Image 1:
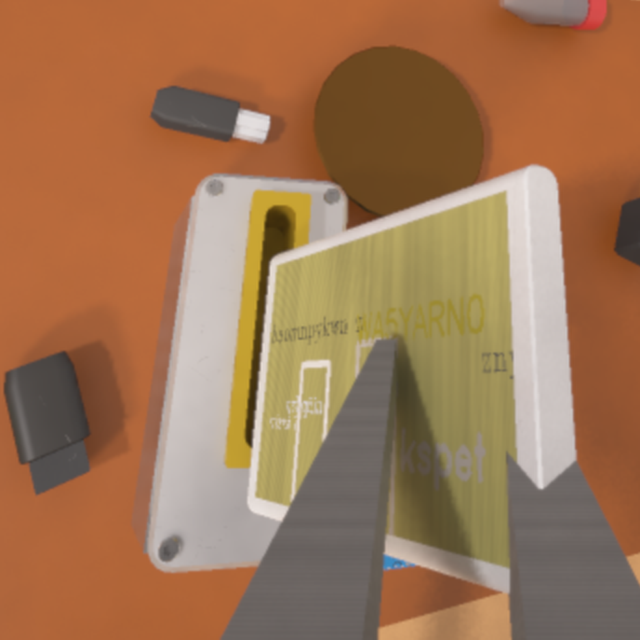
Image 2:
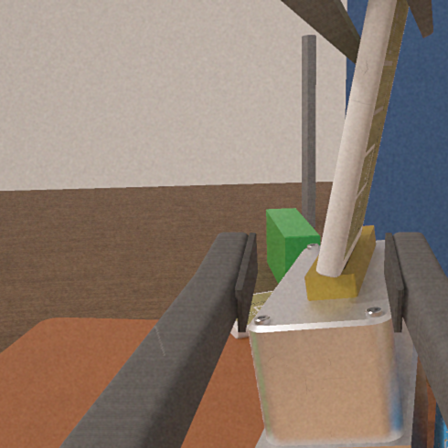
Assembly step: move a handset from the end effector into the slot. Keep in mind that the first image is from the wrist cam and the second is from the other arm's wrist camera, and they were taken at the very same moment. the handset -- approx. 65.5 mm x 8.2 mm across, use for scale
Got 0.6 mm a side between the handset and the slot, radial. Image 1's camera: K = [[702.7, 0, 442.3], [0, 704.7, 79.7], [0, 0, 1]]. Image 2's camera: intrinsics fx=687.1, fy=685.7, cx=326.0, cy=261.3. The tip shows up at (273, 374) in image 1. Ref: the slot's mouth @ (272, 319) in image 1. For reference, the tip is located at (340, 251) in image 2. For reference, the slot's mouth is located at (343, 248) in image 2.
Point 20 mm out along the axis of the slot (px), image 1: (279, 312)
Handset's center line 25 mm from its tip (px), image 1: (313, 372)
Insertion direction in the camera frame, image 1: [-0.30, 0.38, 0.87]
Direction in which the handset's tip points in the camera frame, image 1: [-0.59, 0.33, 0.74]
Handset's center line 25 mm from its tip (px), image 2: (353, 186)
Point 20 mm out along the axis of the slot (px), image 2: (337, 198)
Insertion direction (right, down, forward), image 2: [0.13, 0.96, 0.25]
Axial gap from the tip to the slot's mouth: 2.7 mm
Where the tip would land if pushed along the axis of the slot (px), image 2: (341, 258)
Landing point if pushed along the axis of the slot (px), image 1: (272, 375)
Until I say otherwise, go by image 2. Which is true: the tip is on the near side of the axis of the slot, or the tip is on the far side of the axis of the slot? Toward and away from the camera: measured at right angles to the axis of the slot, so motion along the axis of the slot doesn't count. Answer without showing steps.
Near side
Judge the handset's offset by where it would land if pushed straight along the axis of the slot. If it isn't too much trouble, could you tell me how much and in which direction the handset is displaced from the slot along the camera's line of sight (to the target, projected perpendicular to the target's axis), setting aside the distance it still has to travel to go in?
14.8 mm toward the camera
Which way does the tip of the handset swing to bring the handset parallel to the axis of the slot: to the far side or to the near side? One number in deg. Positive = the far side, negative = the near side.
-3.0
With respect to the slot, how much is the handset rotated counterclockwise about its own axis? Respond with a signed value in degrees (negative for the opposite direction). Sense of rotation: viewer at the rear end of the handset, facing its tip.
-0.5
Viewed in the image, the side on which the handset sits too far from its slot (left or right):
Left
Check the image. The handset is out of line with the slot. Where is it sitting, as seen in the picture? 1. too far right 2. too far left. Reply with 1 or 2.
2
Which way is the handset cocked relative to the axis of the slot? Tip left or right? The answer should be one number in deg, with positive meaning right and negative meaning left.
-18.0
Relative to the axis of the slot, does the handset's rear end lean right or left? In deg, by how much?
18.0° right
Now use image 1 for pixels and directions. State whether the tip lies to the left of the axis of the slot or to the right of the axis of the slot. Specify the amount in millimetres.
1.5 mm right
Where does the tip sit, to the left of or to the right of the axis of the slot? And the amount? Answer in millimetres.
1.5 mm right
